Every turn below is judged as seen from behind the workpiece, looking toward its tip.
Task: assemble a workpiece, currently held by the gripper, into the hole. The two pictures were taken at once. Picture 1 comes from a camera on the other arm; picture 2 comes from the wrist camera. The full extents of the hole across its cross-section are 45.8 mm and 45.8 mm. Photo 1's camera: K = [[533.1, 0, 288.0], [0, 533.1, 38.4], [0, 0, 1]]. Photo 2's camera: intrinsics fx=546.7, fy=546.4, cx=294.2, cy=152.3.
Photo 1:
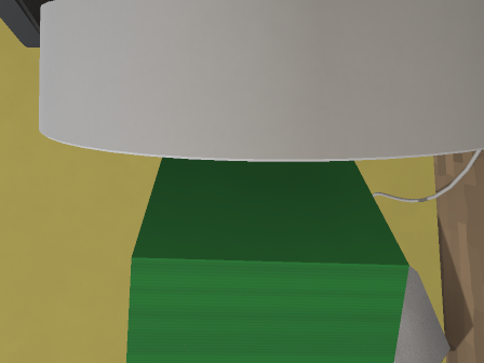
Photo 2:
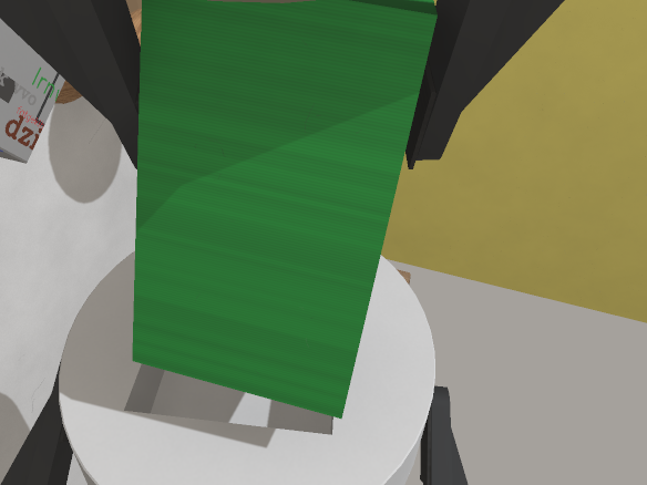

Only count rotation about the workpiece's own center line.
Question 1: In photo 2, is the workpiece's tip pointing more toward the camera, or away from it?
away

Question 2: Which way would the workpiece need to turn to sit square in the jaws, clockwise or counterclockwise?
counterclockwise

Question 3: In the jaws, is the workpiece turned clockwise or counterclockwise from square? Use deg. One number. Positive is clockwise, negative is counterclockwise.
13
